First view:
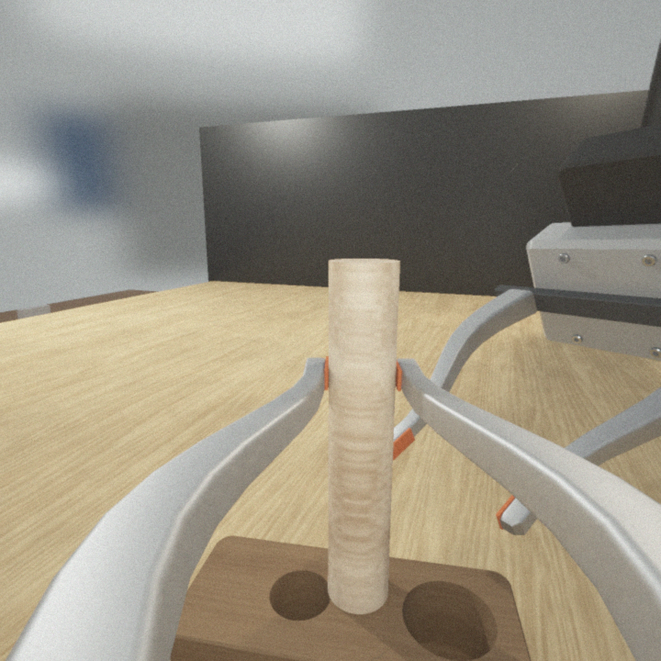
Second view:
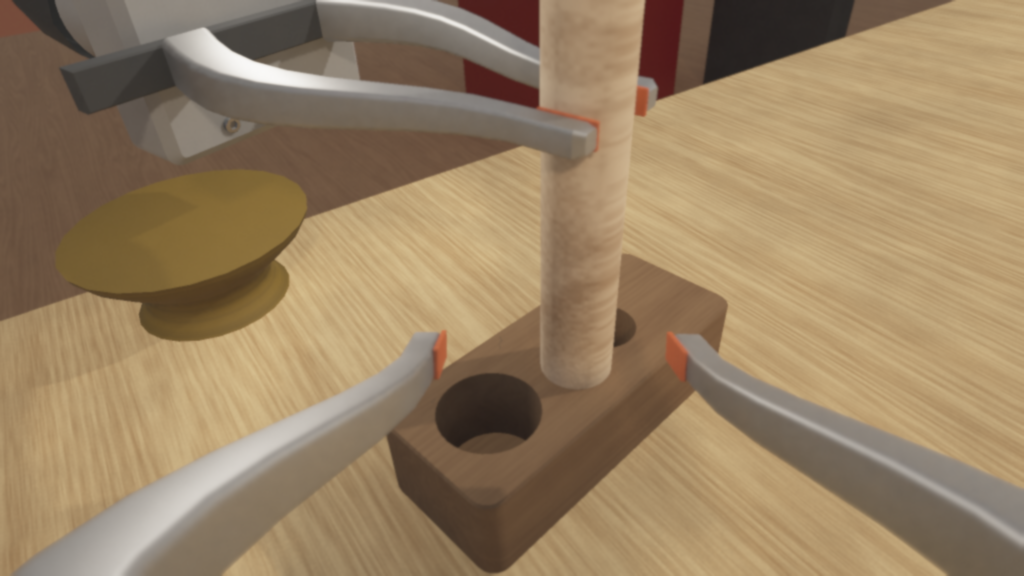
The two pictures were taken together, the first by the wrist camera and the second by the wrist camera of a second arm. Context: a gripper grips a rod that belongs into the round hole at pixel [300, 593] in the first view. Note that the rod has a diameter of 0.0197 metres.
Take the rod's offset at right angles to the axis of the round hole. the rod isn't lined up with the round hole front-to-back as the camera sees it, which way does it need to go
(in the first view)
forward, toward the camera
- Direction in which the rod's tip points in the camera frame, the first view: [0.00, 0.98, 0.21]
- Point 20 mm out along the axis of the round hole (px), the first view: (299, 540)
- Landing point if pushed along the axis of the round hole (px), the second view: (575, 364)
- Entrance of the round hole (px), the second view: (602, 325)
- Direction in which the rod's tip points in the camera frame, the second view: [0.03, 0.79, 0.61]
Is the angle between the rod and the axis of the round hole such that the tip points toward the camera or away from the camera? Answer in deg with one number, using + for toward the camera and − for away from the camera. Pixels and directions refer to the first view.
1
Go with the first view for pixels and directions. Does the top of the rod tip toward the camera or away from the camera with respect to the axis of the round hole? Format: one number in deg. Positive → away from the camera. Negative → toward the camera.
1
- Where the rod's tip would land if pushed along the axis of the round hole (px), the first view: (357, 589)
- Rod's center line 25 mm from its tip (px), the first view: (359, 521)
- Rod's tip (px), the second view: (575, 363)
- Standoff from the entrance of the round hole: 0.3 mm
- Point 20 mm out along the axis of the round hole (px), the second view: (605, 271)
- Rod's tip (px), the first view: (357, 588)
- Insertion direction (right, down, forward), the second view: [0.04, 0.80, 0.60]
